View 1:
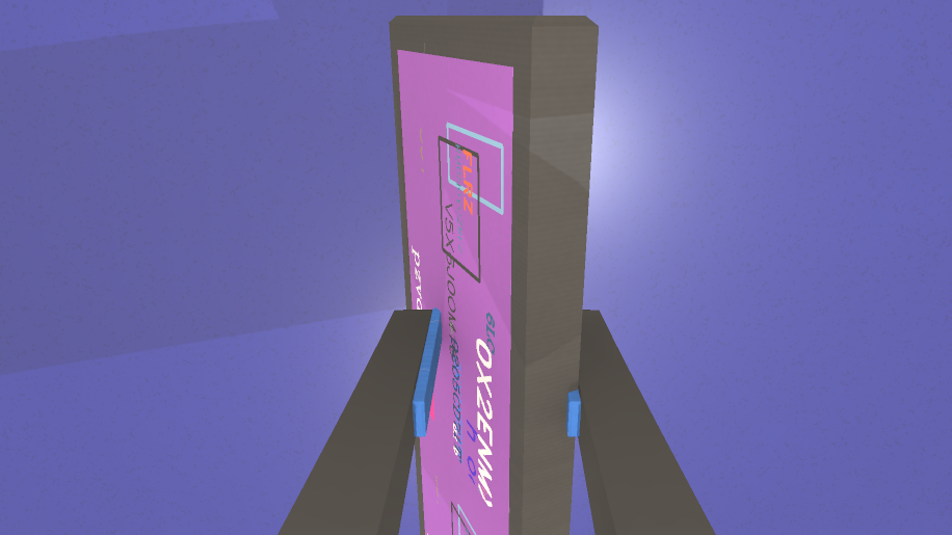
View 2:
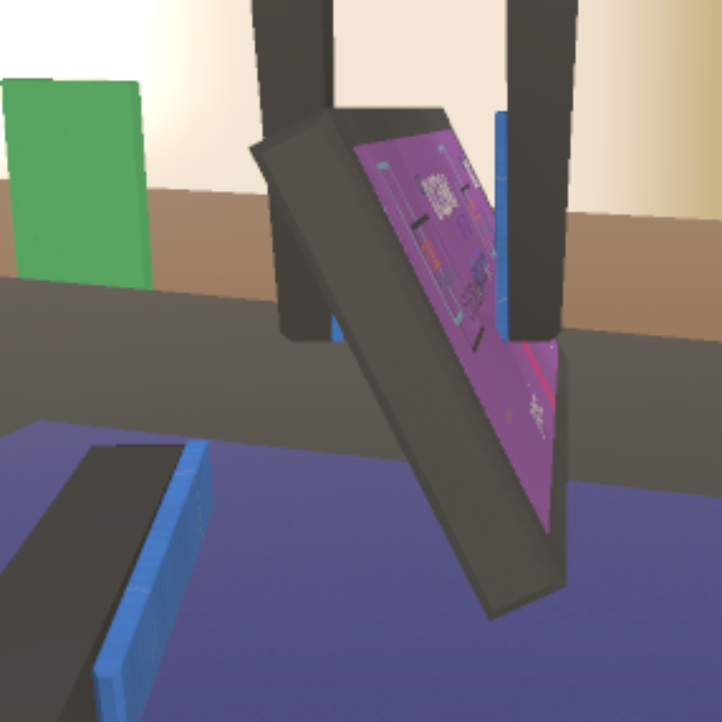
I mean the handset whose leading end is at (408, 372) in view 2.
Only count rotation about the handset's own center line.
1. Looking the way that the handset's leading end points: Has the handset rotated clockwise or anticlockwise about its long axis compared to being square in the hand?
Clockwise

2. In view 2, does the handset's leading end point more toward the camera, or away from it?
Toward
